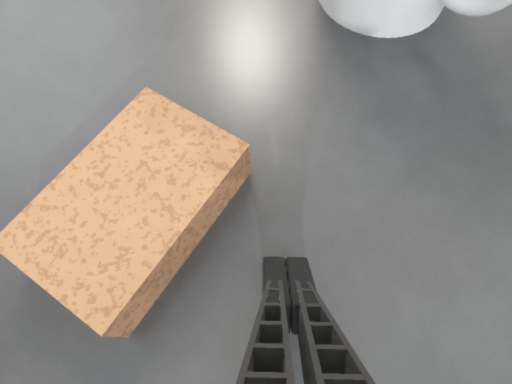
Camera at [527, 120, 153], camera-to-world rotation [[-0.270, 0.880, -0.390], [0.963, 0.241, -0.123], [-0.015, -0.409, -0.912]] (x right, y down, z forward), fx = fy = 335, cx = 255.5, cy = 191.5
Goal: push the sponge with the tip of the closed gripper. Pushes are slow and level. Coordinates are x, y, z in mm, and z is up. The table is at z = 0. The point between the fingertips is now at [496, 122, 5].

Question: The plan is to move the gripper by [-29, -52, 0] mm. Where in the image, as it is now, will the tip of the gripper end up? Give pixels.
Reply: [196, 182]

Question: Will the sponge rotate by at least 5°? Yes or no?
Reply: Yes

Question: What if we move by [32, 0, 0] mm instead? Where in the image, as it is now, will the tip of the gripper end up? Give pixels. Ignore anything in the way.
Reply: [266, 345]
